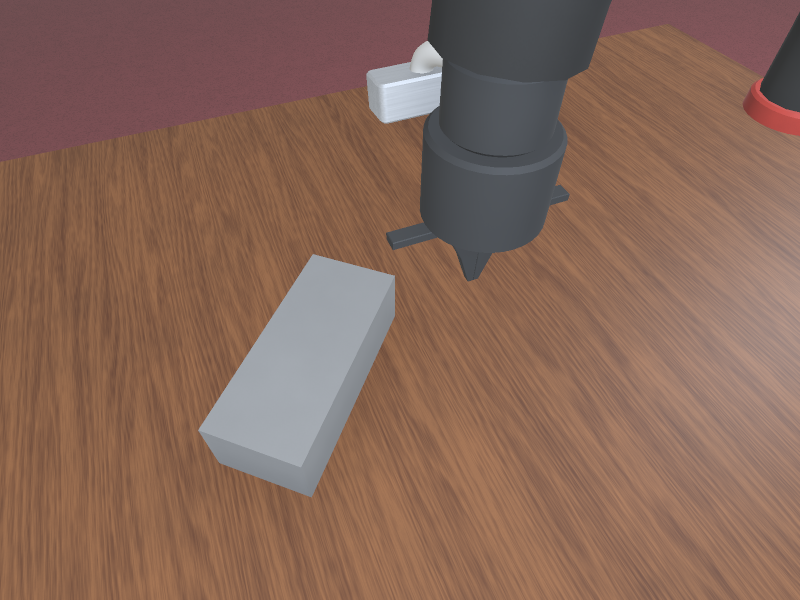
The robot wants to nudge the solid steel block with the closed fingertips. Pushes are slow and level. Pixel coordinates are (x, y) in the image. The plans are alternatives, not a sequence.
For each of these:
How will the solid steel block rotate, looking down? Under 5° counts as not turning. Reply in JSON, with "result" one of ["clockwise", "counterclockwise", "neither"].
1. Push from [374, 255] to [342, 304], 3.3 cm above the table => {"result": "neither"}
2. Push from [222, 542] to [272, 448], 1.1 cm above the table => {"result": "neither"}
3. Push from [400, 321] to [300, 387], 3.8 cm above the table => {"result": "clockwise"}
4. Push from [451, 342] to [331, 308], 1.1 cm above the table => {"result": "counterclockwise"}
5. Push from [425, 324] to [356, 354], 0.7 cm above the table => {"result": "counterclockwise"}
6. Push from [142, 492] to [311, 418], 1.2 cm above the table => {"result": "counterclockwise"}
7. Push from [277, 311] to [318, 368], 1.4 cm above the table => {"result": "clockwise"}
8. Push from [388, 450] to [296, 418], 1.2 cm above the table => {"result": "clockwise"}
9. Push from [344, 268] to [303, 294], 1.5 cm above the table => {"result": "counterclockwise"}
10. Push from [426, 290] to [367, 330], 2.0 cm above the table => {"result": "counterclockwise"}
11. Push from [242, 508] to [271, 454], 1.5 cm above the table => {"result": "neither"}
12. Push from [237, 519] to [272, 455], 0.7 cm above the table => {"result": "neither"}
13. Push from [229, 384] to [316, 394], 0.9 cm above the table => {"result": "counterclockwise"}
